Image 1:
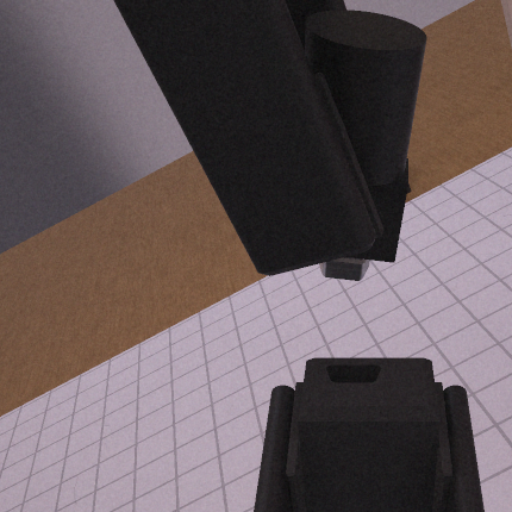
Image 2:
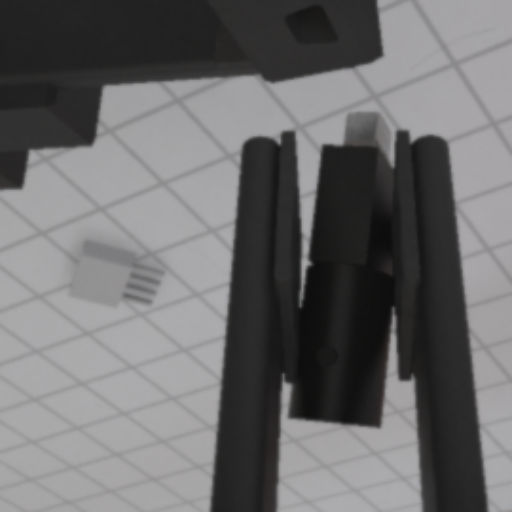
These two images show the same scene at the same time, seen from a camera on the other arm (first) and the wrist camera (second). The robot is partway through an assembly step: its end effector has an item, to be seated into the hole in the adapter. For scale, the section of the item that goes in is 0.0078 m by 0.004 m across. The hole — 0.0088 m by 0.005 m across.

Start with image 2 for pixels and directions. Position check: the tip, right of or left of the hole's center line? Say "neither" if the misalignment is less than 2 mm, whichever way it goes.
Right
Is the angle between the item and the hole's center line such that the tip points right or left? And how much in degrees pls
12° right
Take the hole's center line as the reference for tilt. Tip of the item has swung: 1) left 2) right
2
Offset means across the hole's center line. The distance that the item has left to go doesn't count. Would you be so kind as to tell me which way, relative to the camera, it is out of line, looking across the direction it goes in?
Toward the camera
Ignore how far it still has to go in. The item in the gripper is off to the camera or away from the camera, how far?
To the camera, 2.7 mm.
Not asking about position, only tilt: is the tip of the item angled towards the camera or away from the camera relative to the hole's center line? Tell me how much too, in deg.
9° towards
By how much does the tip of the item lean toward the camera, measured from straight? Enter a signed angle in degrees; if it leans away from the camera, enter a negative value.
9°
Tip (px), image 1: [342, 270]
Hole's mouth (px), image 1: [353, 373]
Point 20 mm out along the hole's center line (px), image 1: [351, 253]
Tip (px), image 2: [369, 121]
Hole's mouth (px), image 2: [310, 27]
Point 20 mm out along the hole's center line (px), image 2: [324, 180]
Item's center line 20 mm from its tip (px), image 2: [349, 299]
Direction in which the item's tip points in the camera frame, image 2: [0.10, -0.97, 0.21]
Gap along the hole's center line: 14.6 mm
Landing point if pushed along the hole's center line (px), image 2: [356, 10]
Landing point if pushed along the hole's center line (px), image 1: [345, 353]
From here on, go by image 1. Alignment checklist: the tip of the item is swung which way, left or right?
left
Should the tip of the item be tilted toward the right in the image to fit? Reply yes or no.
yes
